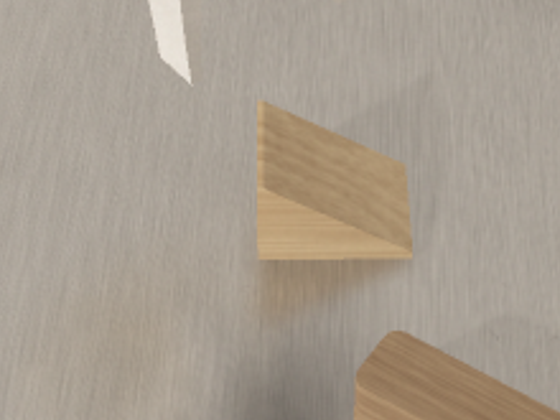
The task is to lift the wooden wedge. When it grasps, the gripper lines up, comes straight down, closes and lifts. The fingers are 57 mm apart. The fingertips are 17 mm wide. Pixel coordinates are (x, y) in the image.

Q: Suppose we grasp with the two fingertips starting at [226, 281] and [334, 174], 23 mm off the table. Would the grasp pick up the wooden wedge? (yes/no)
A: no
